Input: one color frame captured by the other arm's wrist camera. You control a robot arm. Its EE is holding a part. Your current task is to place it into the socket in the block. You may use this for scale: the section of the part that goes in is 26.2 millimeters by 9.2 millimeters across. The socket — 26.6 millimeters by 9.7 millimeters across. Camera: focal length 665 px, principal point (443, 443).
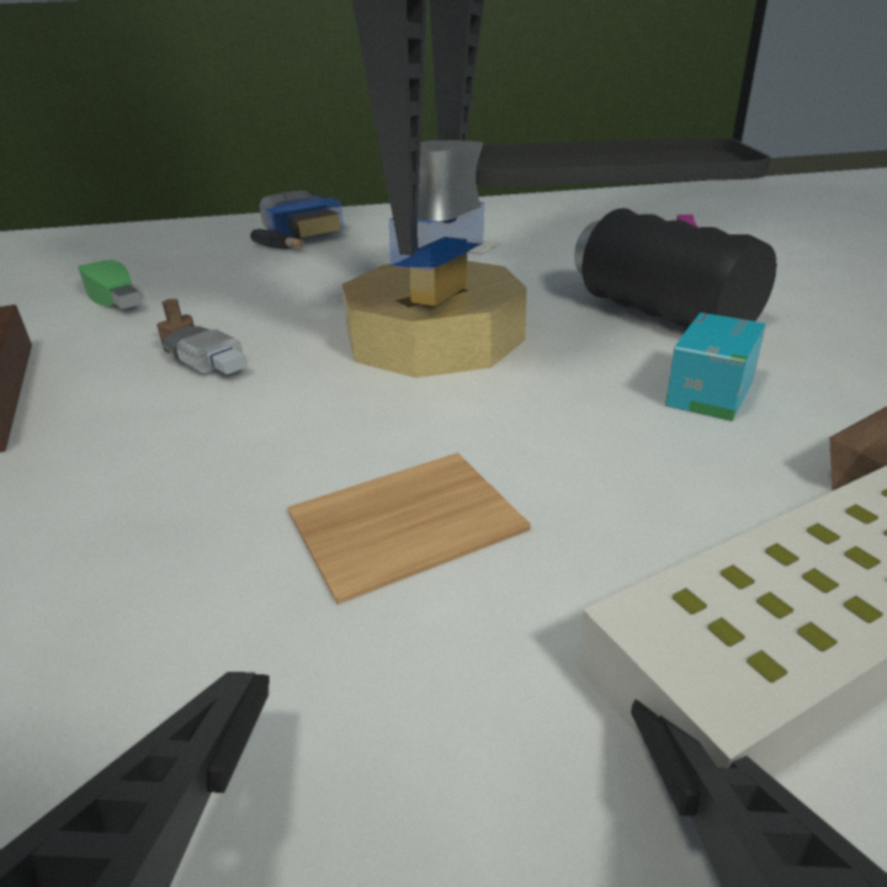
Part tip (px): (439, 294)
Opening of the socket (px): (432, 295)
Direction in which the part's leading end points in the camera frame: [0.00, 0.87, 0.49]
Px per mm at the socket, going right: 2.7
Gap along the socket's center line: 1.5 mm
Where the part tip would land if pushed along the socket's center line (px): (440, 298)
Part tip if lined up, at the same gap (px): (432, 291)

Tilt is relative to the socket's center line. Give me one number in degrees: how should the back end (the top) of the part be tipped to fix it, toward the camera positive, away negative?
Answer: +3°

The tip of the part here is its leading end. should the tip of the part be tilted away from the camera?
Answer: yes

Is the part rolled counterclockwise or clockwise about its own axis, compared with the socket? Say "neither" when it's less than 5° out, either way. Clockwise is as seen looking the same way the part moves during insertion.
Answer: Counterclockwise

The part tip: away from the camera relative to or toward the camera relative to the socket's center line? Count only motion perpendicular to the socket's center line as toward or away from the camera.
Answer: Toward

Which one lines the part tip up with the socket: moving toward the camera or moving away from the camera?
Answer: Away

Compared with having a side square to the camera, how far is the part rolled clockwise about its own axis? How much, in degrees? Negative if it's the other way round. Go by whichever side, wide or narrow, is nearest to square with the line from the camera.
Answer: +27

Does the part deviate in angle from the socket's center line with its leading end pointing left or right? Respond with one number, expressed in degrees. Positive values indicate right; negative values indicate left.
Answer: -2

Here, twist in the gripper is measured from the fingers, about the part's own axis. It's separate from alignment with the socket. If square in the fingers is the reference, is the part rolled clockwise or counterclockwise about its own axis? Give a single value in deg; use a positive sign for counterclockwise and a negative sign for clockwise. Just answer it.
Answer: -11
